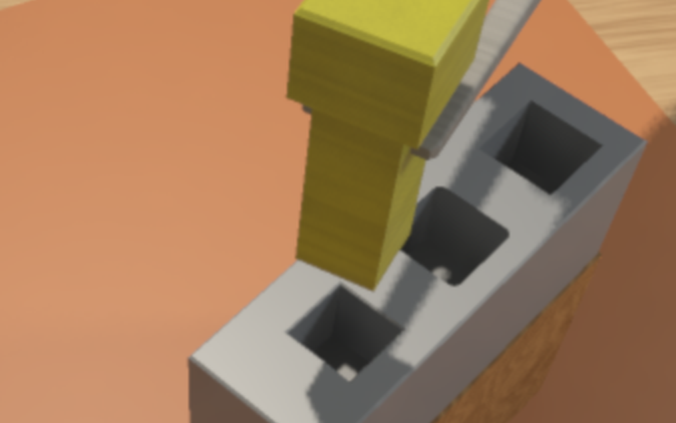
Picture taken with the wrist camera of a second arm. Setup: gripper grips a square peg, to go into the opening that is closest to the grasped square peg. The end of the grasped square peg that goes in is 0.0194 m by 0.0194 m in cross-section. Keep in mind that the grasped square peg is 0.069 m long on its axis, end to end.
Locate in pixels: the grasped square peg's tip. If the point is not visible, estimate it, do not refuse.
[352, 246]

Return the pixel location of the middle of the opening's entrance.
[345, 330]

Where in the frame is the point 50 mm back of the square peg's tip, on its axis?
[382, 73]

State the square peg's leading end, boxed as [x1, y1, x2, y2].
[295, 201, 409, 292]

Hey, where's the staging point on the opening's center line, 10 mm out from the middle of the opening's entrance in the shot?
[349, 307]

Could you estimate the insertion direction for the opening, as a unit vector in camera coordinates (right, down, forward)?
[0.00, 0.46, 0.89]

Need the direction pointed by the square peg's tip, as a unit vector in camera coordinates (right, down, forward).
[-0.01, 0.50, 0.87]

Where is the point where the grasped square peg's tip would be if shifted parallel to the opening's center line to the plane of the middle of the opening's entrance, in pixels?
[338, 330]

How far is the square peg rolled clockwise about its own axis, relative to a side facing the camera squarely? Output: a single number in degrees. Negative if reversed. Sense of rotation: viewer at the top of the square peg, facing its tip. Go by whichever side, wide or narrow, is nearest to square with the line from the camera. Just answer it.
18.1

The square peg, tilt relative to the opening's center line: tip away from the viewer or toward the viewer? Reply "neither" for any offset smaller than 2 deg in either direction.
toward

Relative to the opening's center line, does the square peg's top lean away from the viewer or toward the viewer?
away

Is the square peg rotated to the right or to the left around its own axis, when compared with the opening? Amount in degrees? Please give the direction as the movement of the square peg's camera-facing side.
right, 14.3 deg

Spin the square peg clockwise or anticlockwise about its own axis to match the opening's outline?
clockwise
